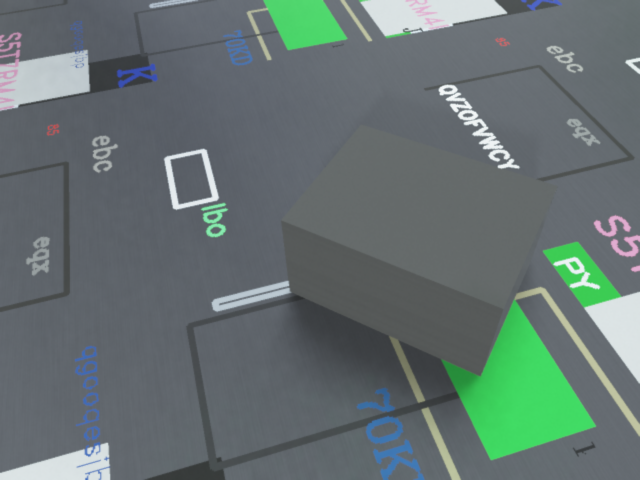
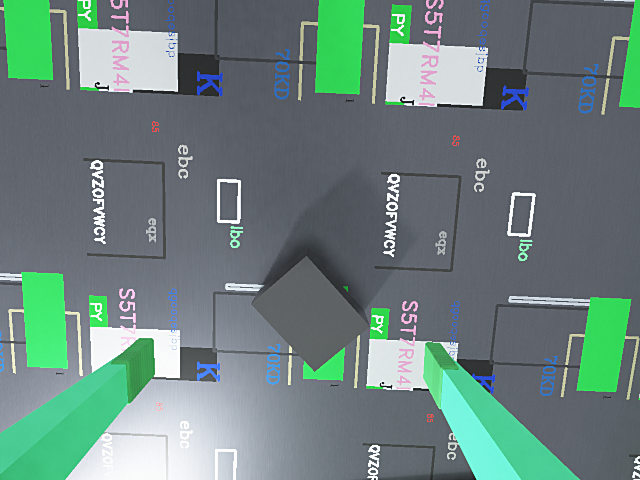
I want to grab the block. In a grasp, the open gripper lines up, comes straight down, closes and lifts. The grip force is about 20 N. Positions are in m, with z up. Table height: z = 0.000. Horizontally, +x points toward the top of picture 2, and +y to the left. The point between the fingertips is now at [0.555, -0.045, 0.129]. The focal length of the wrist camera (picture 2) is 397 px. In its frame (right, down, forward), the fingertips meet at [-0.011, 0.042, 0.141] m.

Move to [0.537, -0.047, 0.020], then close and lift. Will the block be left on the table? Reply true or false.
false
